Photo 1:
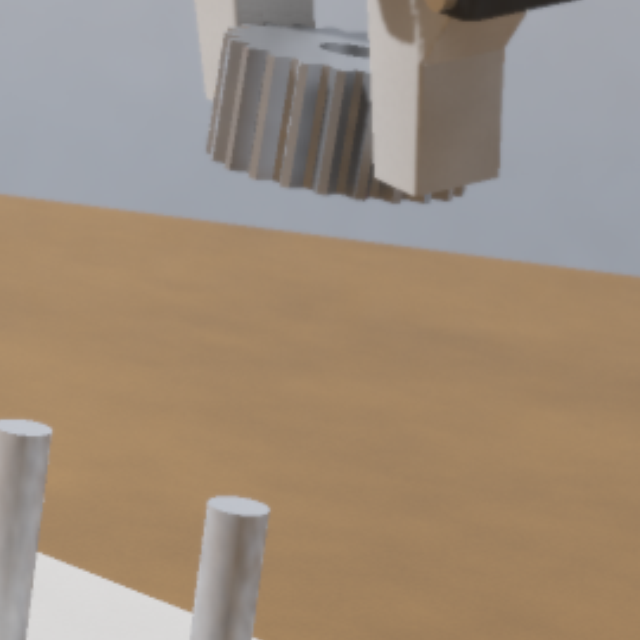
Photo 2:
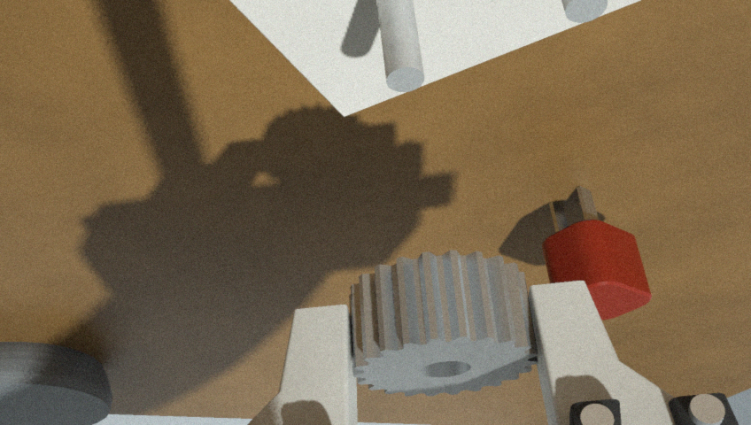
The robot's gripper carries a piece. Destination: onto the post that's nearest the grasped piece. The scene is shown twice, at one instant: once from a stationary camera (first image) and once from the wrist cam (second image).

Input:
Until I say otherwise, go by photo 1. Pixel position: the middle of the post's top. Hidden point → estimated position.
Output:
(238, 505)
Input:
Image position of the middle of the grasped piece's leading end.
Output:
(335, 170)
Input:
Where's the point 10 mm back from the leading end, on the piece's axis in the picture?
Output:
(348, 87)
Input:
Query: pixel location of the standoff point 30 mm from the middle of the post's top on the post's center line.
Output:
(272, 260)
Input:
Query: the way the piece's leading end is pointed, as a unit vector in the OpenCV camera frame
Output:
[-0.13, 0.96, 0.24]
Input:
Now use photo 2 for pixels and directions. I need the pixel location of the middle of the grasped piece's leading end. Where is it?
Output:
(436, 289)
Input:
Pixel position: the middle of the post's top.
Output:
(405, 80)
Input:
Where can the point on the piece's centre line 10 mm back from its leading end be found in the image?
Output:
(442, 344)
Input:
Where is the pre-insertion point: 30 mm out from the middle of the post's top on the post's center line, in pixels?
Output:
(423, 216)
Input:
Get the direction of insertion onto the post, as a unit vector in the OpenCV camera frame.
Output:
[-0.09, -0.86, 0.50]
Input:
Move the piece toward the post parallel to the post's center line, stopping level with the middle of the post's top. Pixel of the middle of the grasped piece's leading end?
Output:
(411, 102)
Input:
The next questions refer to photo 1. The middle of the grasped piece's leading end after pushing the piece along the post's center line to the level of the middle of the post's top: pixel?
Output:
(288, 503)
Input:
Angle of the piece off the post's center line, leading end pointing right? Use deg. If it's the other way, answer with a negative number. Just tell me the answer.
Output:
-1.3
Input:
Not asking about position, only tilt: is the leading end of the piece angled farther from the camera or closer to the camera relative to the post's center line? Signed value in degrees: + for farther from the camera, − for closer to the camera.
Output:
1.0
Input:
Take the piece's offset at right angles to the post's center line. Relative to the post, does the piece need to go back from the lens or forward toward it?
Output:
Forward toward the lens, 4.3 mm.
